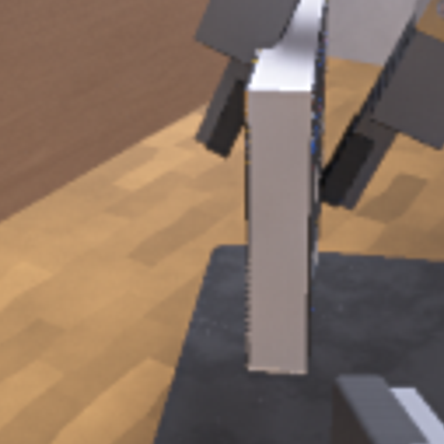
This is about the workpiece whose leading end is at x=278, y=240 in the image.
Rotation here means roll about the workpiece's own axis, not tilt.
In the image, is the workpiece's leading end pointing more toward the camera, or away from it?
Toward
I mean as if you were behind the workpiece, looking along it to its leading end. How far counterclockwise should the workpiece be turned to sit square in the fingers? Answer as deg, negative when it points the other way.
+24
